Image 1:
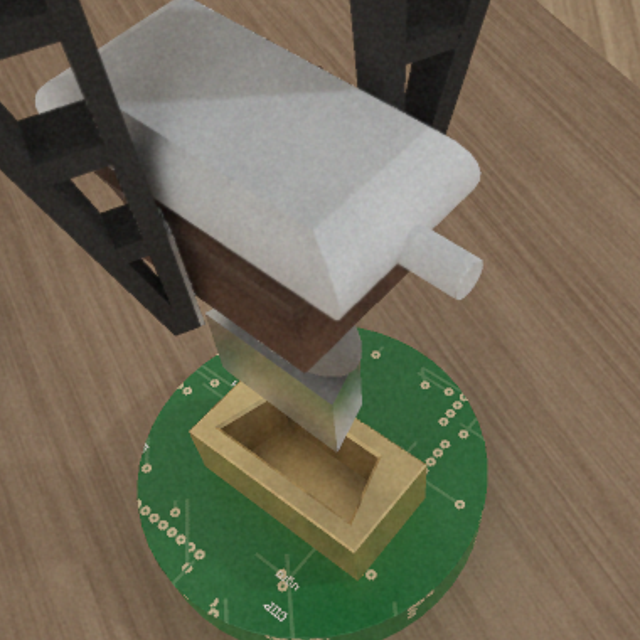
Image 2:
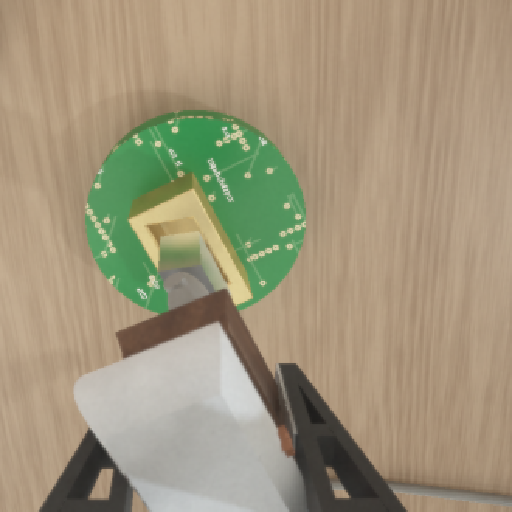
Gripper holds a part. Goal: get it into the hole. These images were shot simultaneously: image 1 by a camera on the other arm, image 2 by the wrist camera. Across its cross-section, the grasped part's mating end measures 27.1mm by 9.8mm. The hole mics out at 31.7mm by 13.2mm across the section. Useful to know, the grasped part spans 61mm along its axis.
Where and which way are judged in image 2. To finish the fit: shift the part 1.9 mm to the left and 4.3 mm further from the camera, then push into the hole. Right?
Yes. It's already straight, so go ahead.
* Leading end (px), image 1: (298, 392)
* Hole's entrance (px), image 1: (305, 446)
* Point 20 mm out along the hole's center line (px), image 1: (292, 388)
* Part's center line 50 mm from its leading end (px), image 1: (257, 177)
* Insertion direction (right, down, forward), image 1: [0.03, 0.51, 0.86]
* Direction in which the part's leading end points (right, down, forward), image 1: [0.01, 0.48, 0.87]
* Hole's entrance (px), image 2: (191, 260)
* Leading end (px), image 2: (198, 267)
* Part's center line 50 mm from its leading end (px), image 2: (210, 436)
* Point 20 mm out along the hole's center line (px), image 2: (193, 301)
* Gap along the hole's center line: 11.2 mm
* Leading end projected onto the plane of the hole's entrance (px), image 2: (197, 247)
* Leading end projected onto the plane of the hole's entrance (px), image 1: (304, 424)
